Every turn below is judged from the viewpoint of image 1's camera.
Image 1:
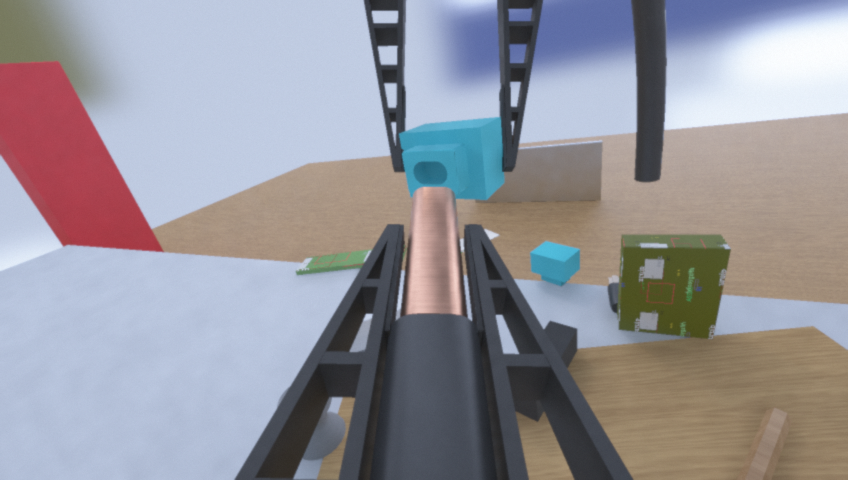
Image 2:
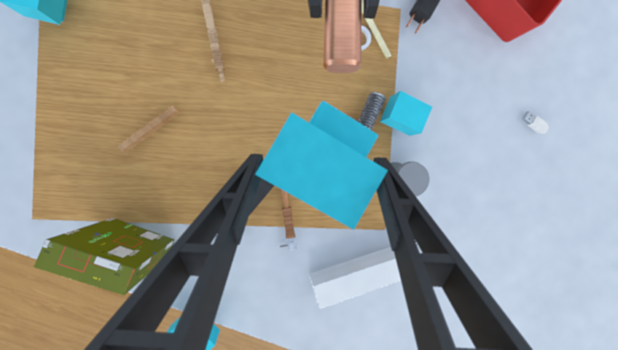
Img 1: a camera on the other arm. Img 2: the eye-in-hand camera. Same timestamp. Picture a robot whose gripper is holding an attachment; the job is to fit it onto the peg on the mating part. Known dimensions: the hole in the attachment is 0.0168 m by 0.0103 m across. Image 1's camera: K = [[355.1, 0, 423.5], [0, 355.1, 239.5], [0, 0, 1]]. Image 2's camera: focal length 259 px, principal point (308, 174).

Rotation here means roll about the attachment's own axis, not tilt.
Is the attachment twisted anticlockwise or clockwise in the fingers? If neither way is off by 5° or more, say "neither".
anticlockwise
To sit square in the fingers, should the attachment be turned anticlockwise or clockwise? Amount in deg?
9° clockwise
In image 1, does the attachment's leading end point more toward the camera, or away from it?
toward
